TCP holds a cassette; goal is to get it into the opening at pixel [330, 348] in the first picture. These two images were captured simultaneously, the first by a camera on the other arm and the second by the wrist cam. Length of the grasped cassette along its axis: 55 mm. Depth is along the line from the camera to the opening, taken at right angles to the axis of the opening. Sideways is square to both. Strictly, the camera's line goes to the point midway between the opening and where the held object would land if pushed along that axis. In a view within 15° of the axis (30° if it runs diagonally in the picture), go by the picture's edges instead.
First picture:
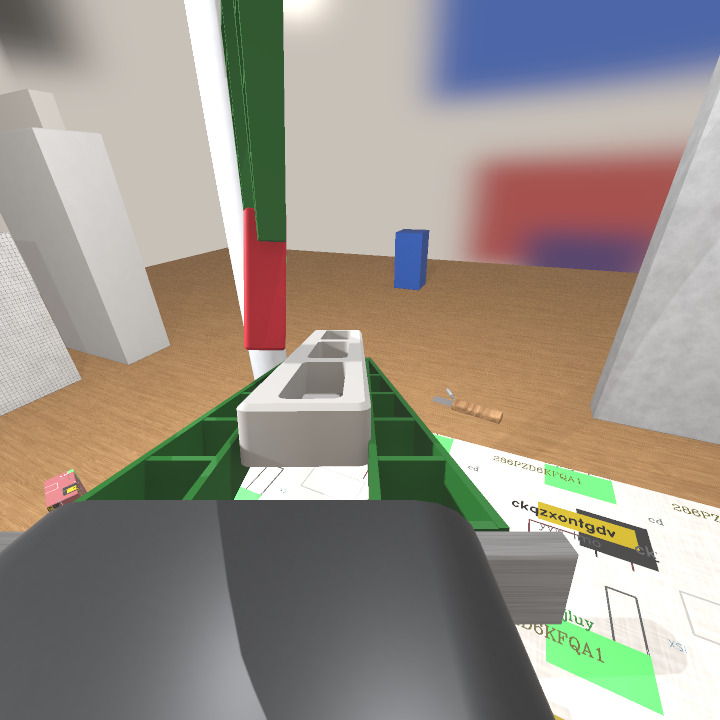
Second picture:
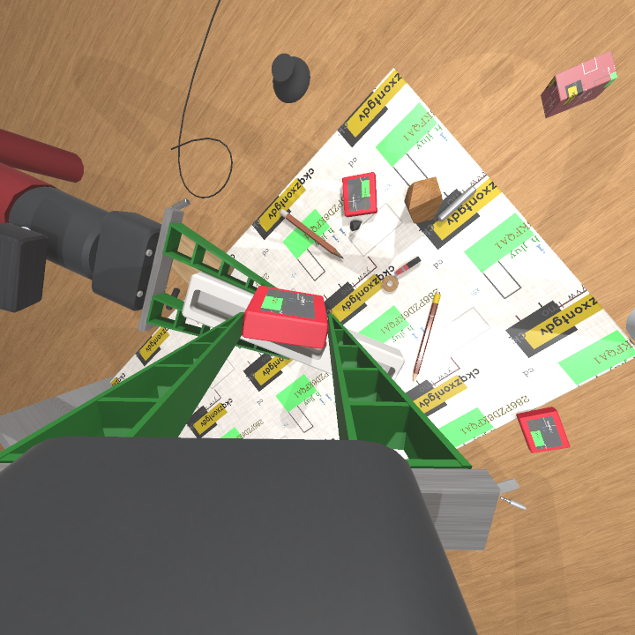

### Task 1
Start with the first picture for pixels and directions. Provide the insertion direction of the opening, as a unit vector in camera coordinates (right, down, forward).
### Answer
[0.00, 0.98, 0.22]
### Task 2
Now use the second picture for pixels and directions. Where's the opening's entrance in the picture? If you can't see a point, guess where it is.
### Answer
[294, 339]
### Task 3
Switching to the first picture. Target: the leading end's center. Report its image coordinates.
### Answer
[267, 347]
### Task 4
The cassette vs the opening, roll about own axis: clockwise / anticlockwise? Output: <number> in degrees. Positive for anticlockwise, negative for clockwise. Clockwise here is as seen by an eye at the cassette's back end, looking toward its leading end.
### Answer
12
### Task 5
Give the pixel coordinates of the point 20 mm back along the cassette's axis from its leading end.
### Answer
[267, 304]
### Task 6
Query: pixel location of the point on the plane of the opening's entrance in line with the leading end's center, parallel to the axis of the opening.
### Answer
[268, 353]
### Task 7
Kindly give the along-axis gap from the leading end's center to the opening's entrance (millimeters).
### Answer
2.9
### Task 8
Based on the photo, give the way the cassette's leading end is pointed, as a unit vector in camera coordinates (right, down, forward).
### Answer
[-0.03, 0.99, 0.10]
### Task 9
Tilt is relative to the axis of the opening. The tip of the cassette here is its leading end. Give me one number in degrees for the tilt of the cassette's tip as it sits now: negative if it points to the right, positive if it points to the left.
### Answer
+3°
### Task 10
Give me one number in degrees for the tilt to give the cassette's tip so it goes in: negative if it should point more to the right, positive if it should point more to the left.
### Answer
-3°
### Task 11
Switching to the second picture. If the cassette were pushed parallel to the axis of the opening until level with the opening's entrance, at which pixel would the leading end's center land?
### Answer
[290, 299]
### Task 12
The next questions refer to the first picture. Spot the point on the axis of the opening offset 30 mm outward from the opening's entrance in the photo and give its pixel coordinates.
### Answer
[329, 288]
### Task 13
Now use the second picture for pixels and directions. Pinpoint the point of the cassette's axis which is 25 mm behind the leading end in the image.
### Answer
[288, 312]
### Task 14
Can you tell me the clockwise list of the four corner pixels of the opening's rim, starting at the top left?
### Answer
[267, 317], [328, 341], [319, 361], [260, 337]
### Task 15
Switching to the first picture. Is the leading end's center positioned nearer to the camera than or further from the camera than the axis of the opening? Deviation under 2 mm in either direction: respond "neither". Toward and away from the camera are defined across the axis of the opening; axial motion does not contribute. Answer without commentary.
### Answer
Nearer
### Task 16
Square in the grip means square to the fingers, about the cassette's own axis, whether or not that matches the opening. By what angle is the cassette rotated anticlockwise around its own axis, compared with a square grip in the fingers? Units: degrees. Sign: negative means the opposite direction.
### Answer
-9
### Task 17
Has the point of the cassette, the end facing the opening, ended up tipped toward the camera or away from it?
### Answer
Toward the camera
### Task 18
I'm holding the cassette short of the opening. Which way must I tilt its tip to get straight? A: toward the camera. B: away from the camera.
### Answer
B
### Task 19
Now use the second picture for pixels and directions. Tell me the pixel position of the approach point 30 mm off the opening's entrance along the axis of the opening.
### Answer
[288, 356]
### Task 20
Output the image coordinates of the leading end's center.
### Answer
[289, 300]
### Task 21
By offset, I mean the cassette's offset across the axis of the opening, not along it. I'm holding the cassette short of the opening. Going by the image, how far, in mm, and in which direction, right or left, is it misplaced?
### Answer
14.9 mm, left
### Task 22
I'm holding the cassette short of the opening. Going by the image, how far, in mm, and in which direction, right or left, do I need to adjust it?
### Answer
14.9 mm, right
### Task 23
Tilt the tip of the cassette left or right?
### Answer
Right
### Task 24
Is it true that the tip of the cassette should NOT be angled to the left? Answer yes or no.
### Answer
yes
